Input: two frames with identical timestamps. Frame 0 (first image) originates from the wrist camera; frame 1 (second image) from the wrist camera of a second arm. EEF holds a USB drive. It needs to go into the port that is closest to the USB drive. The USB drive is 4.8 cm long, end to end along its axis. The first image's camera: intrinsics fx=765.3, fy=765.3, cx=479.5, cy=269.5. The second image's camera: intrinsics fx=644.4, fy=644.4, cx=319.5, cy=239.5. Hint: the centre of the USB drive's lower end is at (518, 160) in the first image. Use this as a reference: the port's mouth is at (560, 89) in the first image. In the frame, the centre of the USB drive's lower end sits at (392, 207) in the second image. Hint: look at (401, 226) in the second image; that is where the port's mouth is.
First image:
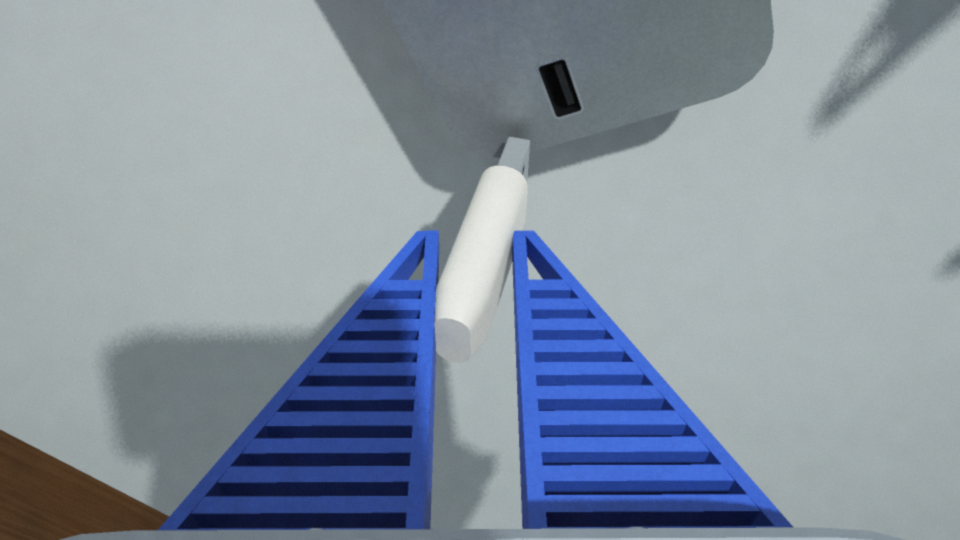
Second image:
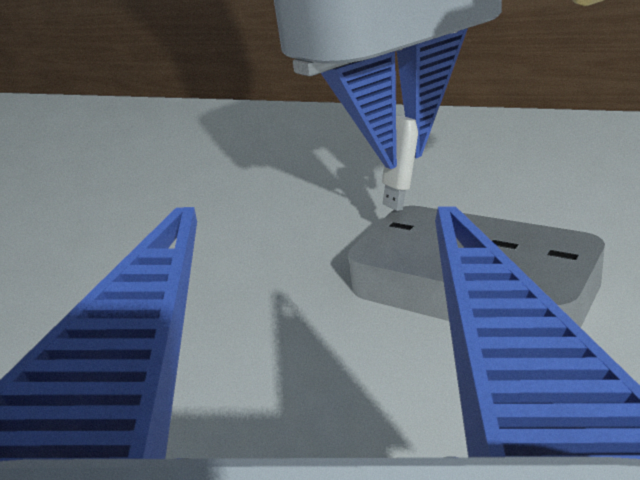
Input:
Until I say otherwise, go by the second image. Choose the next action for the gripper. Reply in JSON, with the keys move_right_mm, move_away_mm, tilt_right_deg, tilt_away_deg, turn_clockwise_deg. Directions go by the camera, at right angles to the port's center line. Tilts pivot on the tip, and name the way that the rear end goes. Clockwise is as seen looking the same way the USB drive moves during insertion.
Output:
{"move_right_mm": 3.9, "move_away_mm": -16.9, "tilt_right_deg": -12, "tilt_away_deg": -9, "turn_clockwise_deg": -21}

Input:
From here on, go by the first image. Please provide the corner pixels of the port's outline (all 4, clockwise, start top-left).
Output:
(537, 66), (564, 58), (582, 110), (556, 117)

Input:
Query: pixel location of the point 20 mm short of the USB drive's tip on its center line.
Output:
(494, 226)

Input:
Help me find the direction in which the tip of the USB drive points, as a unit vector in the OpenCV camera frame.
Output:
[0.26, -0.72, 0.65]

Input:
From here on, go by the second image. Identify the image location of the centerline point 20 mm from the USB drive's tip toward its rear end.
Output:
(397, 171)

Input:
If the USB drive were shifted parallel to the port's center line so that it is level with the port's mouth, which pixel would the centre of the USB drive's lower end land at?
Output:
(392, 212)

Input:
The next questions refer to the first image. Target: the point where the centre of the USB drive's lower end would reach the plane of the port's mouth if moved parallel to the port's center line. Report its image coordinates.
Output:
(517, 151)
